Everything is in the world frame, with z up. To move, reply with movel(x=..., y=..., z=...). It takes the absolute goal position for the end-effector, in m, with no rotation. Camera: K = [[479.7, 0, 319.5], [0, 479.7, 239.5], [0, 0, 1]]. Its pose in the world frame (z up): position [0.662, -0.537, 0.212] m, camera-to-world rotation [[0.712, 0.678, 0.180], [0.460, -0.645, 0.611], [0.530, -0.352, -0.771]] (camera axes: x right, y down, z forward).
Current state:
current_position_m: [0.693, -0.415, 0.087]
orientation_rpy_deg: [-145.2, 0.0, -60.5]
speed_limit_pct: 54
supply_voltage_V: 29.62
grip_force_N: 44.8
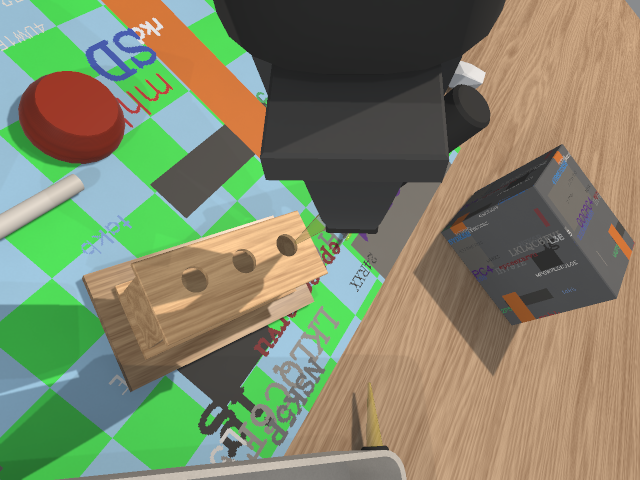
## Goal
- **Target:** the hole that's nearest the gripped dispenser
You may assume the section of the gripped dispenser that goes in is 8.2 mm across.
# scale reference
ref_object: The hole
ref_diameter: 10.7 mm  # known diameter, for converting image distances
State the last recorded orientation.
[-145.2, 0.0, -60.5]
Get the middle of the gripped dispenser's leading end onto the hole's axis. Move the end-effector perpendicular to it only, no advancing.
movel(x=0.692, y=-0.414, z=0.087)
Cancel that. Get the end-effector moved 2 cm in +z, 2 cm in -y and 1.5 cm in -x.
movel(x=0.678, y=-0.435, z=0.107)
